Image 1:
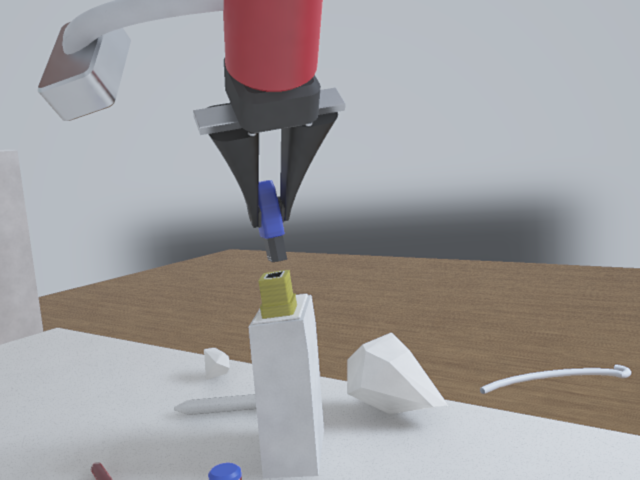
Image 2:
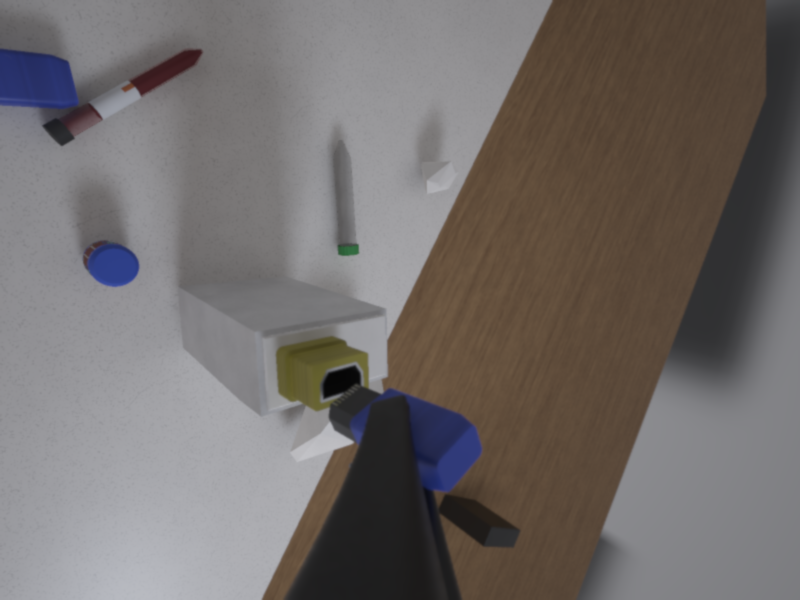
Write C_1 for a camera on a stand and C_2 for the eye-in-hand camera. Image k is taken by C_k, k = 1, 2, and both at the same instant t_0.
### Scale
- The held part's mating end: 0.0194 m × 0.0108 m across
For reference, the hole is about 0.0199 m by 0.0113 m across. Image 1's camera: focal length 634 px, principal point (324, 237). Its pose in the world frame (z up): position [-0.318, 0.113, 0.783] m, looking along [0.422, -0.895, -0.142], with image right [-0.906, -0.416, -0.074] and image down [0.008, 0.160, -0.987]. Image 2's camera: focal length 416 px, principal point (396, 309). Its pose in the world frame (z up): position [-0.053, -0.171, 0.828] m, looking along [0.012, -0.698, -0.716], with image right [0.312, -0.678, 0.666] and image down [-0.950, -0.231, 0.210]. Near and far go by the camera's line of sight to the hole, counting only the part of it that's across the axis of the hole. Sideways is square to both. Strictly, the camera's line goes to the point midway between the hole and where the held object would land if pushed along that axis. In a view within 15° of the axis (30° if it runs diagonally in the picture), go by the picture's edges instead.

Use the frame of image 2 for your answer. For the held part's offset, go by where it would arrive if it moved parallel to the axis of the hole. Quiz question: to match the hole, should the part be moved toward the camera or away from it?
Away from it

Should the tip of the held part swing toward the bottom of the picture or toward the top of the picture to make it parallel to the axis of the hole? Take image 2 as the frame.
up

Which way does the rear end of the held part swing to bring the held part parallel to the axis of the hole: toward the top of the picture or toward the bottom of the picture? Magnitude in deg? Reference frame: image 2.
2° down

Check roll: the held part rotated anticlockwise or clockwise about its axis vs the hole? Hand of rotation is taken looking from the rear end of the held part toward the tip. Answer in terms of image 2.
anticlockwise

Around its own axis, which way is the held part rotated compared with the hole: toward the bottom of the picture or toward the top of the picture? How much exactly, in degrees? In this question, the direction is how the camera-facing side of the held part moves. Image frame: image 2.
21° down

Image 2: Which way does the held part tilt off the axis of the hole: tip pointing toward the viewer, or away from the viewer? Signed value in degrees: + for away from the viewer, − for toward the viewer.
2

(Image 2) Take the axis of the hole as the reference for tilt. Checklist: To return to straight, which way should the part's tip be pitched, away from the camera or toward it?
The tip should be pitched 2° toward the camera.
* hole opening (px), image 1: (274, 275)
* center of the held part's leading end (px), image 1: (277, 259)
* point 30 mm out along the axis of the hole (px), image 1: (267, 235)
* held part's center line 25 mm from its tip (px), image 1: (270, 226)
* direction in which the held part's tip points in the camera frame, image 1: [0.18, 0.97, 0.14]
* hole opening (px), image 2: (342, 380)
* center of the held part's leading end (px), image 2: (347, 404)
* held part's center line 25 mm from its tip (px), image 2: (388, 423)
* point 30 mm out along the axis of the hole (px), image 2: (388, 402)
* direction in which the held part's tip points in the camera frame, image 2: [-0.66, -0.10, 0.74]
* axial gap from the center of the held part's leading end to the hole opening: 12 mm
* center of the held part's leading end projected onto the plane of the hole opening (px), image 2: (331, 395)
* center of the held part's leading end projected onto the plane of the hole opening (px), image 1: (279, 275)
